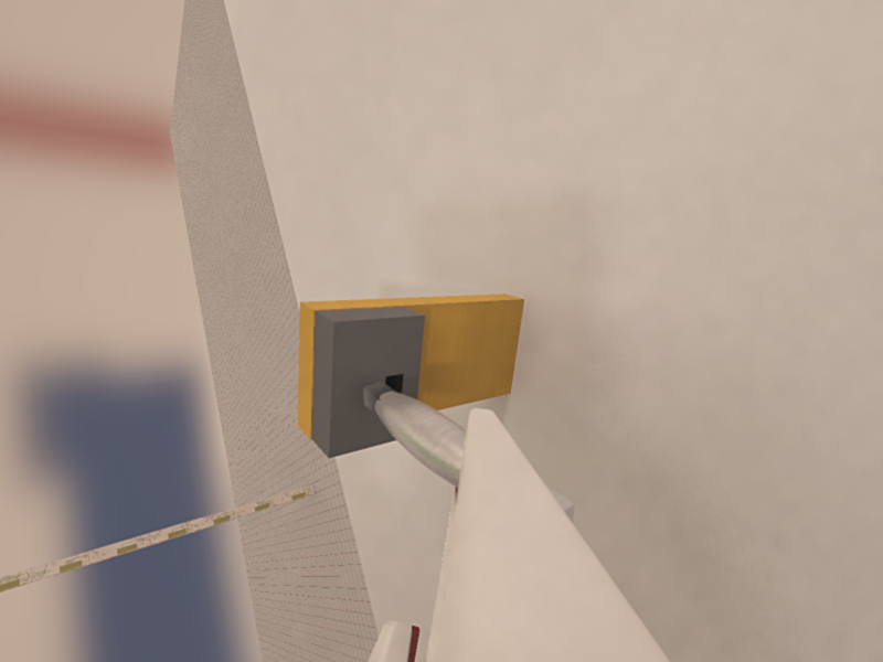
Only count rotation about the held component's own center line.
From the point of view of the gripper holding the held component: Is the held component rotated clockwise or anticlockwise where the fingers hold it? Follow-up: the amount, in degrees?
9° anticlockwise
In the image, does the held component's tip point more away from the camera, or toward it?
Away
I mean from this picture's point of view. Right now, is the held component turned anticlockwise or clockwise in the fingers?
Anticlockwise
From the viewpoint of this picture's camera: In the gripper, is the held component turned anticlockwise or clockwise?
Anticlockwise
